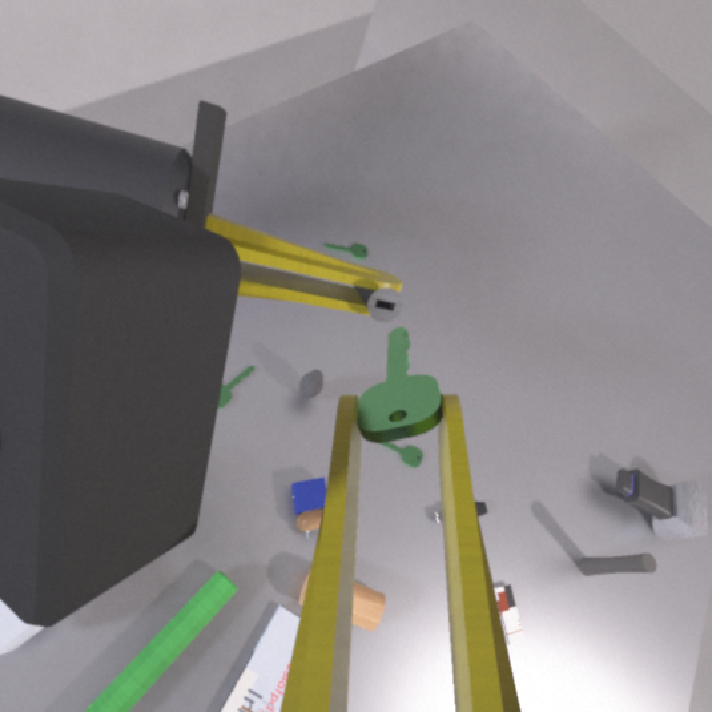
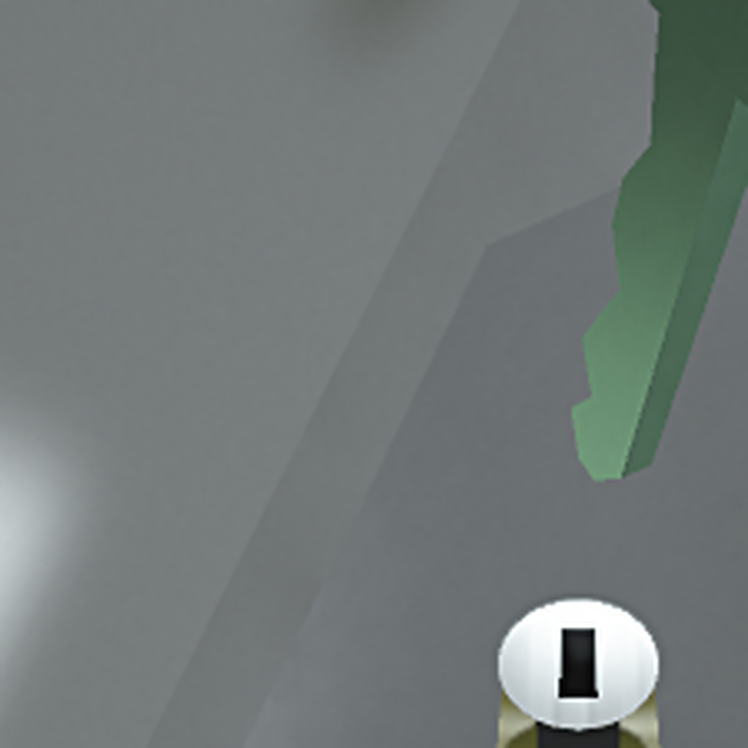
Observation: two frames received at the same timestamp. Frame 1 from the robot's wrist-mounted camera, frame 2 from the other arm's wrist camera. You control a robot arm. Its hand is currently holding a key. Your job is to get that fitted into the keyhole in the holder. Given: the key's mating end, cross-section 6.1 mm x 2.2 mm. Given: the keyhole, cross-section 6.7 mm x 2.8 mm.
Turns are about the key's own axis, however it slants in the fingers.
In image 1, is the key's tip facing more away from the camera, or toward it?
Away

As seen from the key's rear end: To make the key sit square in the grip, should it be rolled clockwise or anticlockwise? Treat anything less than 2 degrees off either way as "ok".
Clockwise

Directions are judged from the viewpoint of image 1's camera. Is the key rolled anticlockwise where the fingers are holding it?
Yes

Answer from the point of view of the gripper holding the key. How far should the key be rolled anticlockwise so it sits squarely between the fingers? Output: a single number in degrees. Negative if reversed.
-15
